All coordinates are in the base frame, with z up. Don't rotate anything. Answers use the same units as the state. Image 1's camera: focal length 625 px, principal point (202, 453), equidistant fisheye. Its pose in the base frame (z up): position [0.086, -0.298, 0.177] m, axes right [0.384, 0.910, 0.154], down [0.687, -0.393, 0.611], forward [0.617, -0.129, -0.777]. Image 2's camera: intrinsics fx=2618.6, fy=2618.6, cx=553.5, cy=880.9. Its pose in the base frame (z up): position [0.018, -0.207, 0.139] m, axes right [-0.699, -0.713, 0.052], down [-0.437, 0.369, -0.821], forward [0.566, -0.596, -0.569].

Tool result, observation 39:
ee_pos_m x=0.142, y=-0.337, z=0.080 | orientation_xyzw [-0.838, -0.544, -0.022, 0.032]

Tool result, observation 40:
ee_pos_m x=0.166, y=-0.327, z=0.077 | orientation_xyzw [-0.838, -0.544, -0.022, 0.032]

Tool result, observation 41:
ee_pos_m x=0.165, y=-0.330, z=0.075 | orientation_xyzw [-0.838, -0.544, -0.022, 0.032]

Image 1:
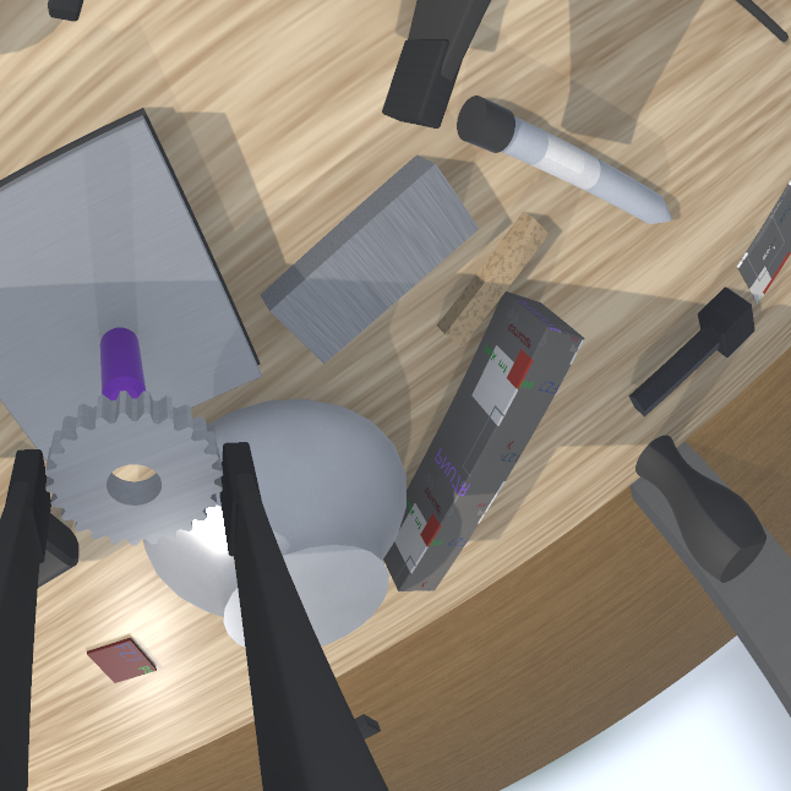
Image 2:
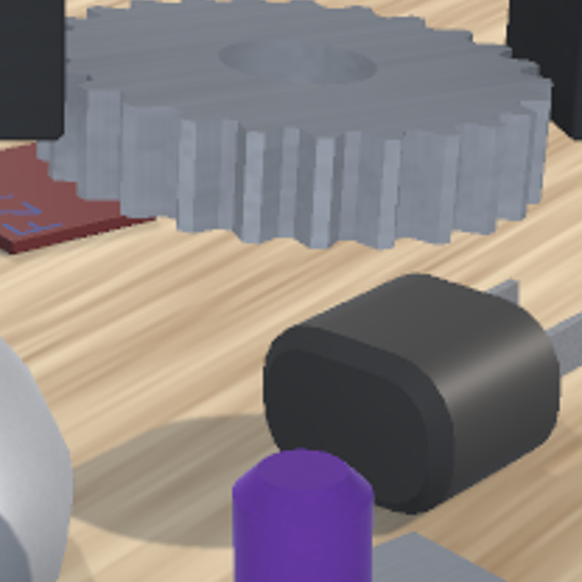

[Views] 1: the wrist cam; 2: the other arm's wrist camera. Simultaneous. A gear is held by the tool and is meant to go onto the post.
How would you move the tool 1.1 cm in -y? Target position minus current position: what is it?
x=0.000, y=-0.011, z=0.000

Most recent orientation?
[-0.838, -0.544, -0.022, 0.032]
